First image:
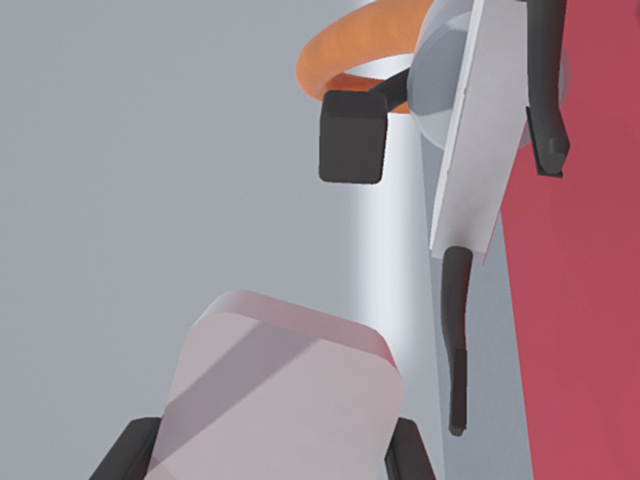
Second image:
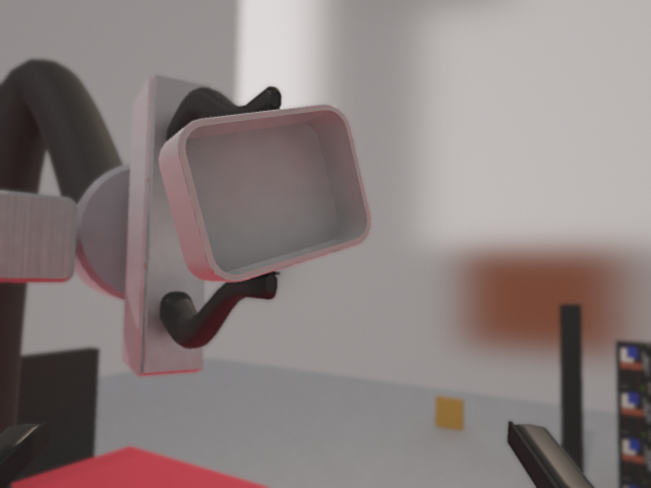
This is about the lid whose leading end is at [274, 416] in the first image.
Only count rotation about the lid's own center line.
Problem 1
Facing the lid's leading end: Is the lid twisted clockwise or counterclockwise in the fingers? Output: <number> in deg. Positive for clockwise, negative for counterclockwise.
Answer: -17
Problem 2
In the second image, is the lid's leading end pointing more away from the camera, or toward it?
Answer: Toward
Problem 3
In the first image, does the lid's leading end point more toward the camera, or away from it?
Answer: Away
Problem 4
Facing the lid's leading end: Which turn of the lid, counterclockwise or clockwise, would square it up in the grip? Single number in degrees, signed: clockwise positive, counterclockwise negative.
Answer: 17
